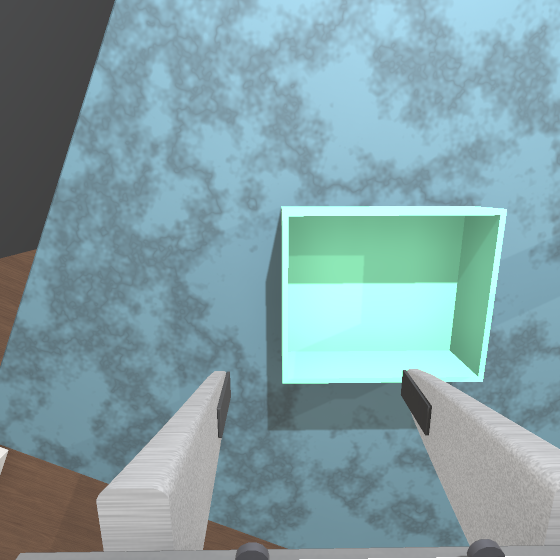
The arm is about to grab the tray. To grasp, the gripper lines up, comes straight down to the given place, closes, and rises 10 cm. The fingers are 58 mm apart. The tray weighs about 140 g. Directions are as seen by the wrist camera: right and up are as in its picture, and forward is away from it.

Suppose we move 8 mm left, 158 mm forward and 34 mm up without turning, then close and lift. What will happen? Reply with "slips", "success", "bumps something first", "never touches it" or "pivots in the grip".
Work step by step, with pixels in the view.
Open fingertips: (248, 281) and (323, 281)
Their height above the table: 21 mm
Way in: clear.
The fingers overlap it by 29 mm from their tips.
Width at the pads: 3 mm
Once gripped, the pads press on it head-on.
Weight: about 140 g
Center of mass: (376, 289), 73 mm horizontally from the middle of where it's gripped
The pads can hold that.
Answer: success

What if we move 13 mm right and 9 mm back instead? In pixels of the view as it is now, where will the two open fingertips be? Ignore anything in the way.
(267, 392) and (452, 390)

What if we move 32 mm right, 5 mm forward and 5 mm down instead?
(323, 393) and (486, 392)

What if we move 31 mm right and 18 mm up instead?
(322, 329) and (492, 328)

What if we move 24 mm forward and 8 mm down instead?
(238, 386) and (382, 385)

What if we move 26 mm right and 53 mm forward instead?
(298, 353) and (418, 351)

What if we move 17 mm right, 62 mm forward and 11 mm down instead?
(281, 370) and (395, 369)

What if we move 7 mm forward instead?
(233, 378) and (395, 376)

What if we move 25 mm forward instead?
(238, 366) and (381, 365)
